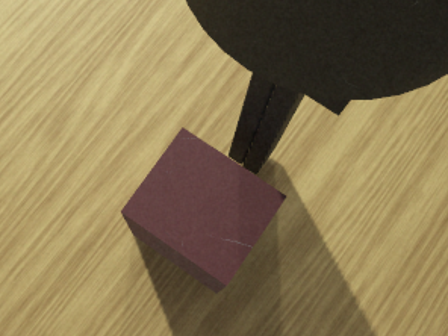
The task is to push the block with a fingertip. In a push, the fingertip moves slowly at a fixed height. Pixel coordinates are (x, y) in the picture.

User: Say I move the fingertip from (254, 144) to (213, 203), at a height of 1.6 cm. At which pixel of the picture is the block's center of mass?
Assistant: (201, 217)

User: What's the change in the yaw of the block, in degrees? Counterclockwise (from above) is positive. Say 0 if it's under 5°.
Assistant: 0
